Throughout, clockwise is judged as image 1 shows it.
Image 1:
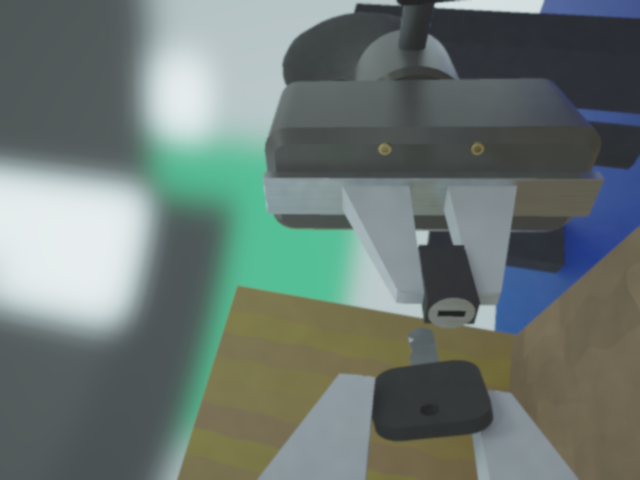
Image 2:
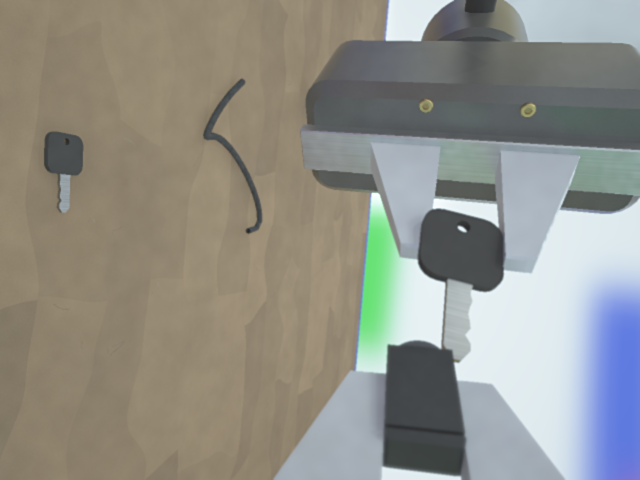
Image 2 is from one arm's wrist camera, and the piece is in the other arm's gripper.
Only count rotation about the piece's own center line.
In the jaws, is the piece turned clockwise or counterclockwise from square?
Counterclockwise
